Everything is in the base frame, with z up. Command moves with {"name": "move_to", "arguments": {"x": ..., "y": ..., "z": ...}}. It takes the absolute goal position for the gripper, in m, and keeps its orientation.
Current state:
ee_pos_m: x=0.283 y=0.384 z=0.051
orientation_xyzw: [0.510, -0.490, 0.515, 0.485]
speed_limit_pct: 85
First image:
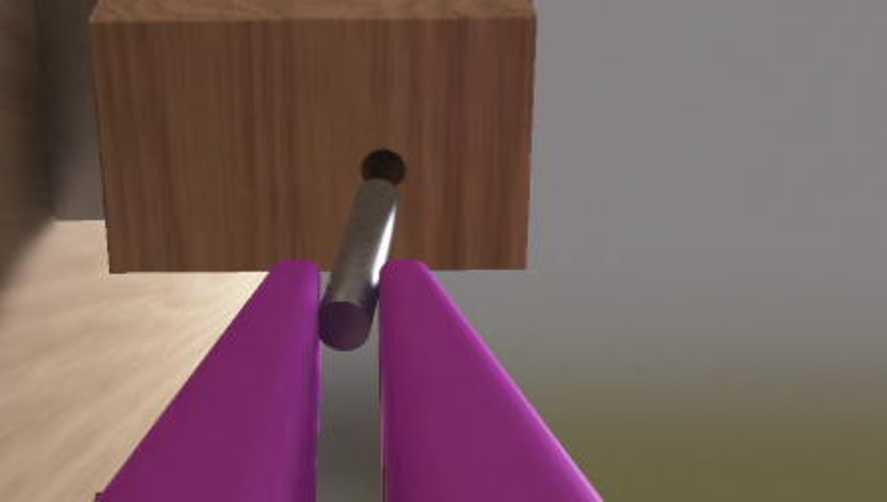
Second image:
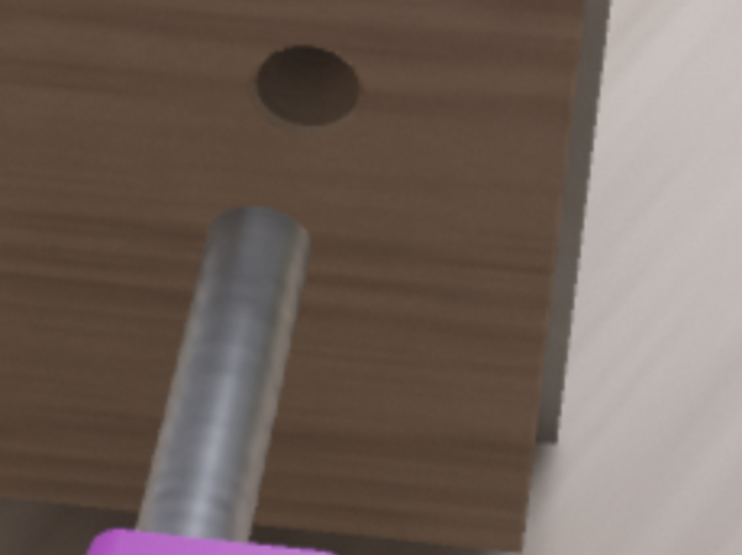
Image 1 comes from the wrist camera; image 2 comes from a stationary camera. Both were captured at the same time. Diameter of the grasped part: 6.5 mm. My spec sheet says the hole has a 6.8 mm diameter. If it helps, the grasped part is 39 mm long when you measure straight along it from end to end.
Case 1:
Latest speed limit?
85%
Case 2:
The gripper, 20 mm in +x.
{"name": "move_to", "arguments": {"x": 0.303, "y": 0.384, "z": 0.051}}
